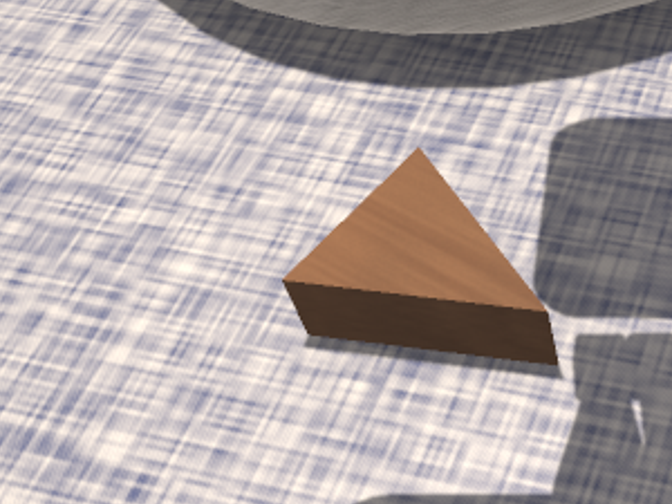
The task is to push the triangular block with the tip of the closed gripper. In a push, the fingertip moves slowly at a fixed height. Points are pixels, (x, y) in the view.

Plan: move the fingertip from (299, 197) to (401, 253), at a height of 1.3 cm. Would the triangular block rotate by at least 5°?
No
